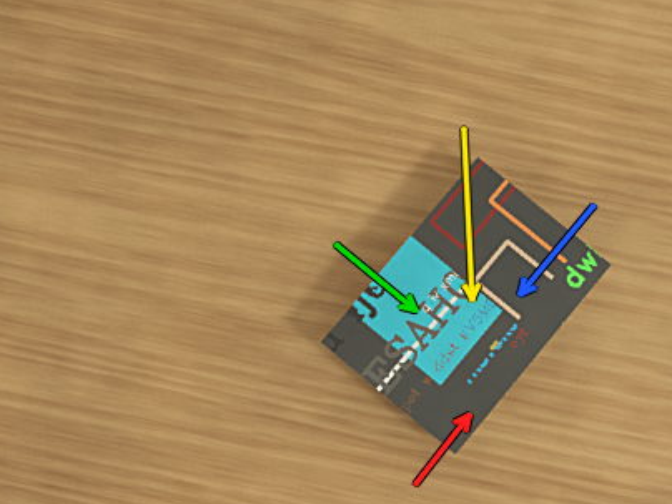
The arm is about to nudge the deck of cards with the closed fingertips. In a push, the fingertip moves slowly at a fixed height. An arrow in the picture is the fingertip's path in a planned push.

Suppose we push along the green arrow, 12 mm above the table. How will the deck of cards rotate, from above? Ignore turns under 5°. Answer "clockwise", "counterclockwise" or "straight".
counterclockwise
